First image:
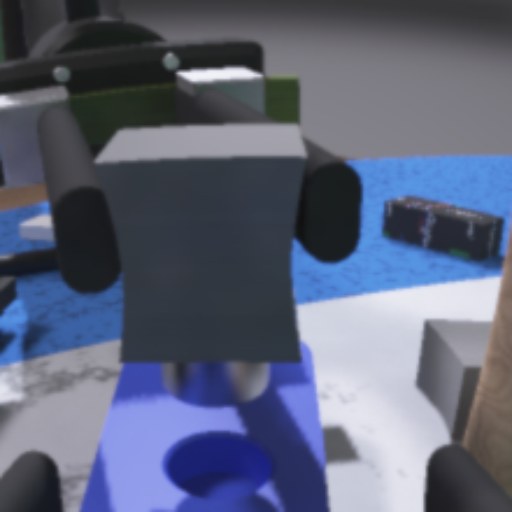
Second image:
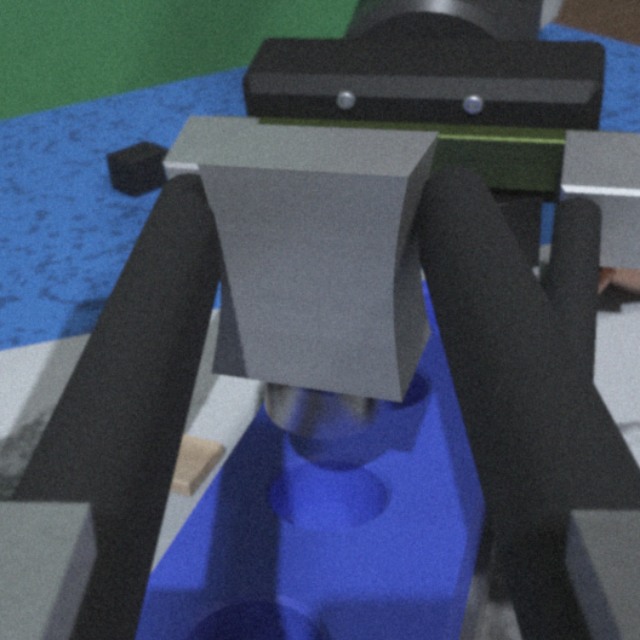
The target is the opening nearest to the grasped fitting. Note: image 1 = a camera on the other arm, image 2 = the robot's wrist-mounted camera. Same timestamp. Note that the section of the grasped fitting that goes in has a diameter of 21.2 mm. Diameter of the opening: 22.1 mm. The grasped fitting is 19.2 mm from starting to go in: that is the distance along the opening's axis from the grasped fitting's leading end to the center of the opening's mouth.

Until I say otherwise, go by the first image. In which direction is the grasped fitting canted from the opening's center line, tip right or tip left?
right
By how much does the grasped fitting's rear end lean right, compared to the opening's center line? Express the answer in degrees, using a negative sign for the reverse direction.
-2
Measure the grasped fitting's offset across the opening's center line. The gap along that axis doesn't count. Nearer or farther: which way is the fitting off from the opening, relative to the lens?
Farther
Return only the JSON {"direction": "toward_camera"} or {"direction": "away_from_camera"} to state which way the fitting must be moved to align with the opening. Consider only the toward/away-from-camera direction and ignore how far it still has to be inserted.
{"direction": "toward_camera"}
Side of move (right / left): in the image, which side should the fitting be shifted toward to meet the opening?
Right
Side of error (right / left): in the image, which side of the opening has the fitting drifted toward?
Left
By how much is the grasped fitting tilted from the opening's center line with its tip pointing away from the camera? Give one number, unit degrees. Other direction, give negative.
1
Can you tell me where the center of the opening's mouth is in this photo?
[219, 462]
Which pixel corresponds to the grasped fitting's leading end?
[215, 379]
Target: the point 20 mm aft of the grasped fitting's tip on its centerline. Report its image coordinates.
[211, 287]
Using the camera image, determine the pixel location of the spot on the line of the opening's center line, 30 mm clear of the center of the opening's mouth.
[219, 335]
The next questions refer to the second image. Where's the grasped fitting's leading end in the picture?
[324, 408]
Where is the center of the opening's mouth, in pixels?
[327, 490]
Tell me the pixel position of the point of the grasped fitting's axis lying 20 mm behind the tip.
[323, 306]
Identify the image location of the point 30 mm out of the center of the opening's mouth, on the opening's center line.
[320, 349]
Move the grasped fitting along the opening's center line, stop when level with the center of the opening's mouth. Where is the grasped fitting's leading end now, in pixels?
[329, 496]
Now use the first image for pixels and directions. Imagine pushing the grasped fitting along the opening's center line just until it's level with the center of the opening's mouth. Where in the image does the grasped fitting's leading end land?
[215, 457]
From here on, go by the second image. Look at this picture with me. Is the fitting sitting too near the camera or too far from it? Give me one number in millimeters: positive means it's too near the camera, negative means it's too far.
+2.0 mm
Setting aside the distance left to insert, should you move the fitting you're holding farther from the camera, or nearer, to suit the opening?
Farther
